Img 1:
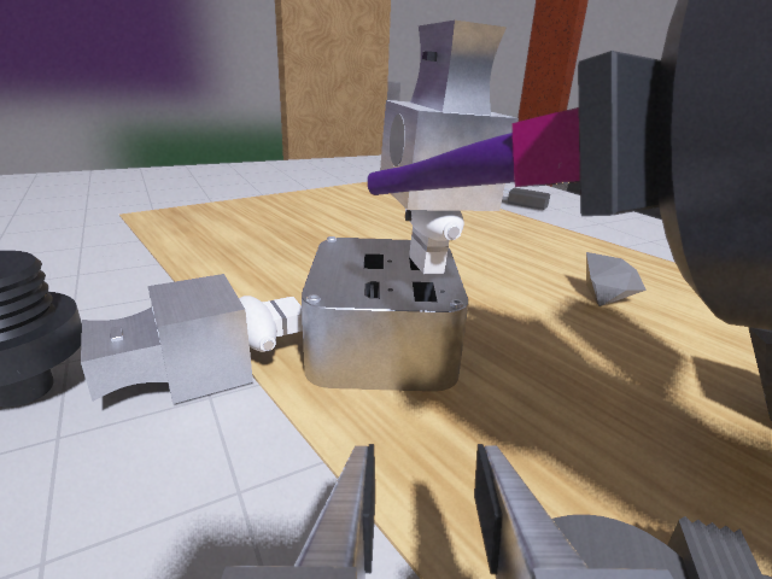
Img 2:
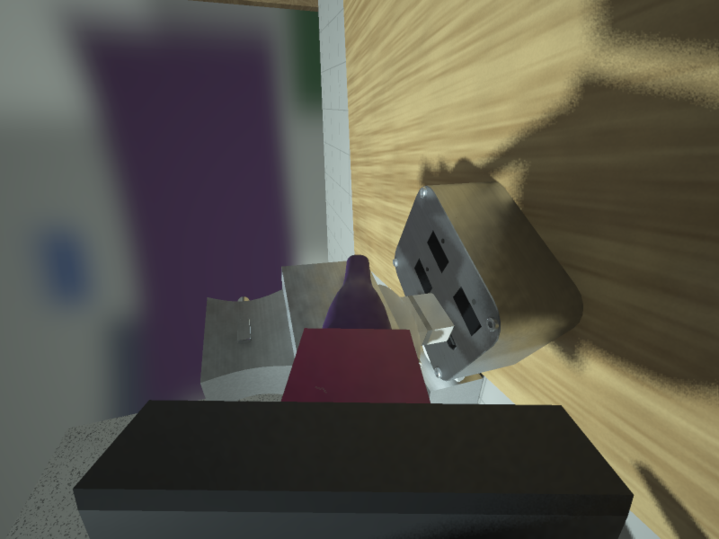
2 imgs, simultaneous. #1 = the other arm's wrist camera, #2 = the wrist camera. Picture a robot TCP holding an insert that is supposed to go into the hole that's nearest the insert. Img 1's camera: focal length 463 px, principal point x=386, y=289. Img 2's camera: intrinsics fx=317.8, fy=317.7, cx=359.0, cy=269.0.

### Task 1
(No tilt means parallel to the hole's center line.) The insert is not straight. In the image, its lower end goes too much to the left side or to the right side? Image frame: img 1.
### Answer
left
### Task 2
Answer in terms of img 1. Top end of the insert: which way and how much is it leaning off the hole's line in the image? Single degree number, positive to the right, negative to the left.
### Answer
2.9°
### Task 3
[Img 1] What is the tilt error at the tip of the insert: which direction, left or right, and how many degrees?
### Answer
Left, 2.9°
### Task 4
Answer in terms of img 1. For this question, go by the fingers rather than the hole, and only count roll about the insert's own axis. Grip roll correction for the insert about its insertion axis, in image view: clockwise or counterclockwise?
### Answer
counterclockwise
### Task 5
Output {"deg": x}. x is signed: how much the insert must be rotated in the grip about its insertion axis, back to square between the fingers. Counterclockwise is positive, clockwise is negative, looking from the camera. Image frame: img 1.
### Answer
{"deg": 20.3}
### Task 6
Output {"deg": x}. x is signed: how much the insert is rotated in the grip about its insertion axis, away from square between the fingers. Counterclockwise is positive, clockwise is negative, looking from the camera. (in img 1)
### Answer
{"deg": -20.3}
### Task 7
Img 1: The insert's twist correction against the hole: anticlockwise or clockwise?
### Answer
The twist correction is clockwise.
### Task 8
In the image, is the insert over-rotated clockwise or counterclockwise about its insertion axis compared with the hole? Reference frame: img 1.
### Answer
counterclockwise
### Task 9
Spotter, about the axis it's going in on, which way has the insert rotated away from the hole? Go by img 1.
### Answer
Counterclockwise
